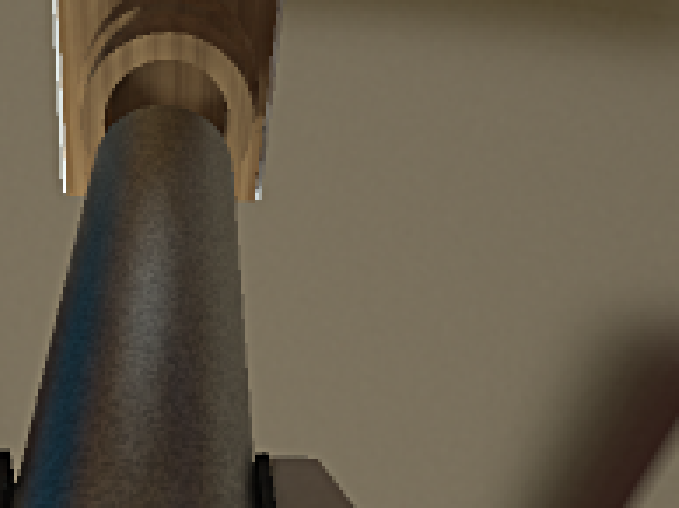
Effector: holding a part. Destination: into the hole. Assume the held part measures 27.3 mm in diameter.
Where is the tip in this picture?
(162, 175)

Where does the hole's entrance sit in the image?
(166, 125)

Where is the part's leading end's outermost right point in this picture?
(232, 180)

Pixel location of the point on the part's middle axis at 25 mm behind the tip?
(157, 238)

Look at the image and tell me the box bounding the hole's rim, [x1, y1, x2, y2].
[104, 59, 229, 184]

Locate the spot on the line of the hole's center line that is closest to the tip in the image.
(162, 175)

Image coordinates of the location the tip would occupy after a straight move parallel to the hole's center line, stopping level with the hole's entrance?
(166, 125)

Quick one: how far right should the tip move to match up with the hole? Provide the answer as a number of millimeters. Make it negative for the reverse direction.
0.0

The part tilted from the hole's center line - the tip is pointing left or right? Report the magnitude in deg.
0 degrees
